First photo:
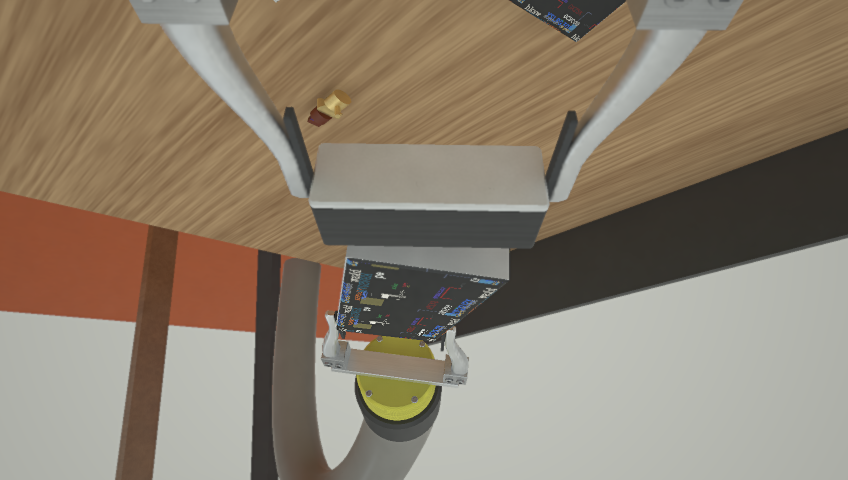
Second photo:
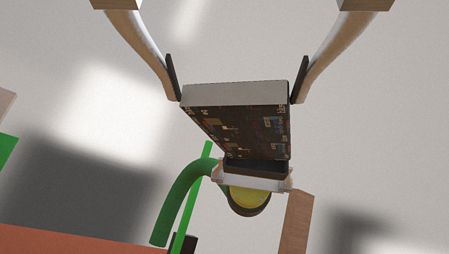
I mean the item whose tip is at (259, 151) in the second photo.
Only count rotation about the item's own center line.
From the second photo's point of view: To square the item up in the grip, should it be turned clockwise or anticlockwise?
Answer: anticlockwise
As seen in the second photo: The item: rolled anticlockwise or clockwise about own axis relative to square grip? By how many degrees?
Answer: clockwise, 3.3°
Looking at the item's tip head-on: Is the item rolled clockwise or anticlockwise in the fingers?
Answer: anticlockwise
